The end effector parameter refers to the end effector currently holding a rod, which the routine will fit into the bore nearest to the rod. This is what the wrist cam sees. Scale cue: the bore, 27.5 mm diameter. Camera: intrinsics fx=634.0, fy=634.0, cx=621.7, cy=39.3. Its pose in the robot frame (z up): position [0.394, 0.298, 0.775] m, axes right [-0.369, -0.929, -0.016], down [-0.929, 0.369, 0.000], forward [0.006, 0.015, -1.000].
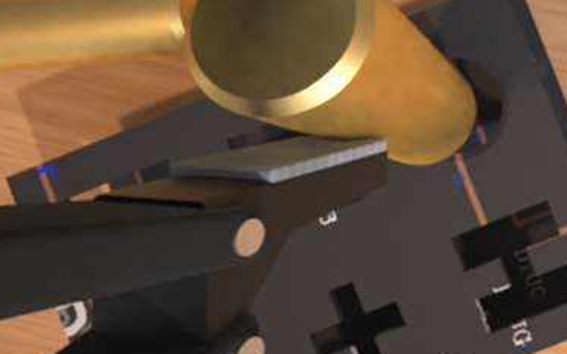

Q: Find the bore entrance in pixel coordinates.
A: [454, 106]
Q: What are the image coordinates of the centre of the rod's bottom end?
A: [425, 113]
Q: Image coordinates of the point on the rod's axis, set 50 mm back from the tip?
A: [353, 69]
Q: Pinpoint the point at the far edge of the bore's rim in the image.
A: [409, 122]
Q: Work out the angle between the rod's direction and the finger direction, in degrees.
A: 22°
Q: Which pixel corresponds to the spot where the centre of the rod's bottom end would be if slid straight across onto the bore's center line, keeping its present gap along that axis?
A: [435, 112]
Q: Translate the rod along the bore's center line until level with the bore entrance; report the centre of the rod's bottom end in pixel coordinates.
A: [445, 106]
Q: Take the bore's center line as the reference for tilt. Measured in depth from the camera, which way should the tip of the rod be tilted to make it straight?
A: Toward the camera
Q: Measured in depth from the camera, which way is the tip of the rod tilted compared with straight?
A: Away from the camera
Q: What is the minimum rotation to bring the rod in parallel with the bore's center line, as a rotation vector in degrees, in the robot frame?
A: [-9, -14, 0]
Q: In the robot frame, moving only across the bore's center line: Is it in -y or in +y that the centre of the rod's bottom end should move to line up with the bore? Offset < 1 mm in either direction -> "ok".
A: -y
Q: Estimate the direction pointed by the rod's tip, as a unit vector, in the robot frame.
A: [-0.24, 0.15, -0.96]
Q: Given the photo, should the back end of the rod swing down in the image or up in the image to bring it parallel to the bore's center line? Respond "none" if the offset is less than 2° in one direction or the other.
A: Down
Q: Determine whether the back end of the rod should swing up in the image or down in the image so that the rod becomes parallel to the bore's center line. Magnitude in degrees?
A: Down, 14°
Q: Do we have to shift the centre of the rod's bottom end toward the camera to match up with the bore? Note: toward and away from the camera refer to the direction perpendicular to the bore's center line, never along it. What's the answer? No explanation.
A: Yes
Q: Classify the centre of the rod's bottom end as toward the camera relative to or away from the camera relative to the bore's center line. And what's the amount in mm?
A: Away, 2 mm
